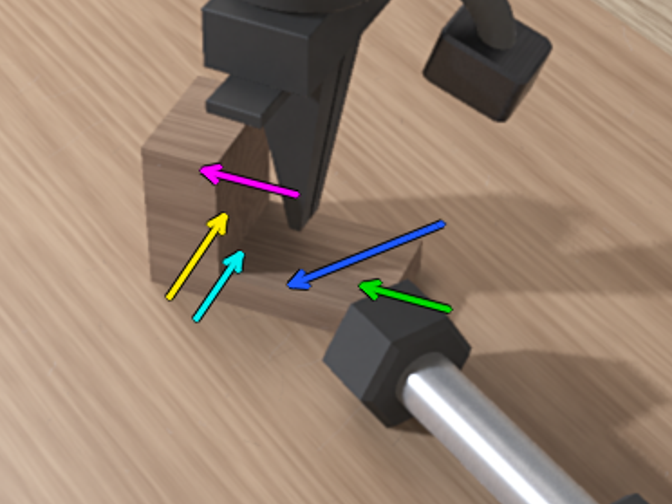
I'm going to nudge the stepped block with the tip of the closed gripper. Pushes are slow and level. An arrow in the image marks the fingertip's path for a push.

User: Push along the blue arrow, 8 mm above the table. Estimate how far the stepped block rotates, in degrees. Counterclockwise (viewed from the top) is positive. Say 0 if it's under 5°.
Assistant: -51
